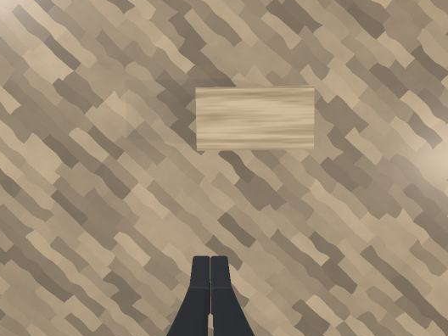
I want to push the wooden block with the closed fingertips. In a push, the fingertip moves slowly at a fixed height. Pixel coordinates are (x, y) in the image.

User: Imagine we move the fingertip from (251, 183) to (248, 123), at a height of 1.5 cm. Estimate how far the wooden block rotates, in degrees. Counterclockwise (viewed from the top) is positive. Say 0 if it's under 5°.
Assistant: 0
